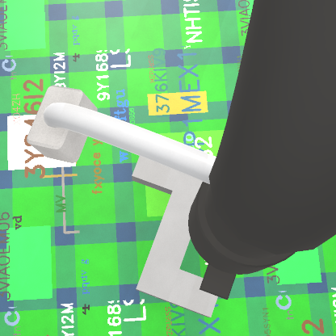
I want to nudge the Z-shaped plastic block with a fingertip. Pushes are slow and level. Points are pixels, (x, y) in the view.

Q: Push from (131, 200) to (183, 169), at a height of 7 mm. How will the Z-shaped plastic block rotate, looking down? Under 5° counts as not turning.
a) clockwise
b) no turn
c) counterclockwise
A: a
